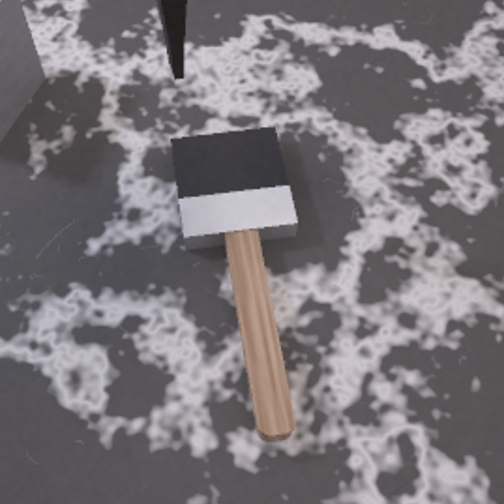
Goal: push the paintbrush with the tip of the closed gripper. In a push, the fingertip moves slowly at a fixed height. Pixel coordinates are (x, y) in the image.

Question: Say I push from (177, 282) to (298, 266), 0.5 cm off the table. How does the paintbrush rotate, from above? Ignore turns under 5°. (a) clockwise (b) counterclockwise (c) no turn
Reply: b
